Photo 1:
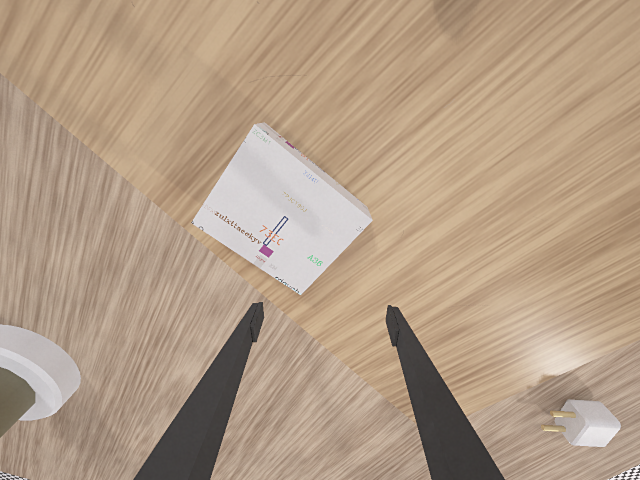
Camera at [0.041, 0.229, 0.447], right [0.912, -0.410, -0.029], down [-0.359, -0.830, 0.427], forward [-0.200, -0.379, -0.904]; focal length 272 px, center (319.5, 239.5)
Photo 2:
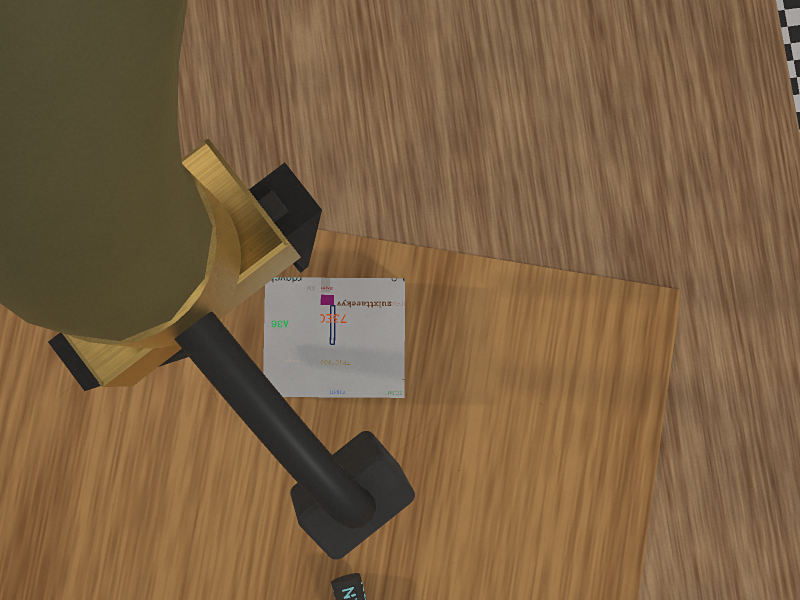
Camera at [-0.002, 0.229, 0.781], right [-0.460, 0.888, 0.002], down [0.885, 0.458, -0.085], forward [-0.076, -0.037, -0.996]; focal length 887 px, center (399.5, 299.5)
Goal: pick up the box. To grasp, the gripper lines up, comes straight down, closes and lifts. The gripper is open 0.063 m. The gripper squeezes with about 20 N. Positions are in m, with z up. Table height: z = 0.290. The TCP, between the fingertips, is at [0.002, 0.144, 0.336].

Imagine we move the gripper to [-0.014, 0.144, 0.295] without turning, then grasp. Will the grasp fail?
Yes.

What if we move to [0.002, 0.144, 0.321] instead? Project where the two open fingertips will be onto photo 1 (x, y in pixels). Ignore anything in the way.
[269, 291] and [381, 294]

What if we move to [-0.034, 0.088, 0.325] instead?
[261, 377] and [357, 380]

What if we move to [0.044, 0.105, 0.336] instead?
[366, 339] and [484, 342]

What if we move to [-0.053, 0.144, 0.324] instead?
[188, 324] and [293, 327]

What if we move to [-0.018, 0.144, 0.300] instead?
[249, 282] and [346, 285]
